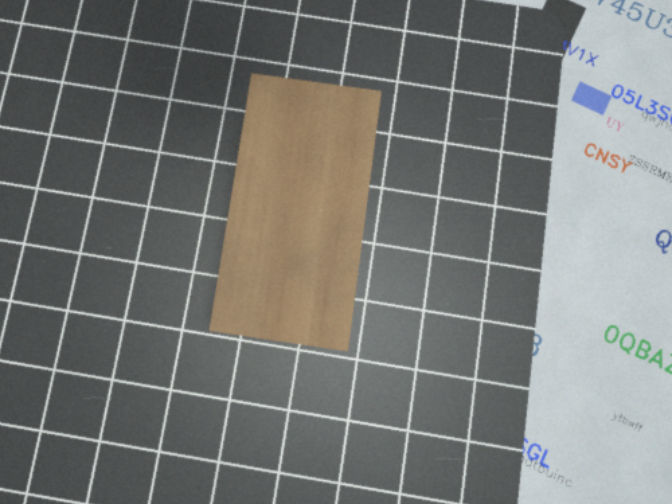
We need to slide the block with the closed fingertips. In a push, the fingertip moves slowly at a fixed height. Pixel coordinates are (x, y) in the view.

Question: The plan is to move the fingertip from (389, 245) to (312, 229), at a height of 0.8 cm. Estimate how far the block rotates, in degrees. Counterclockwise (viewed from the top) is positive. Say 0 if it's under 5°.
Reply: 0
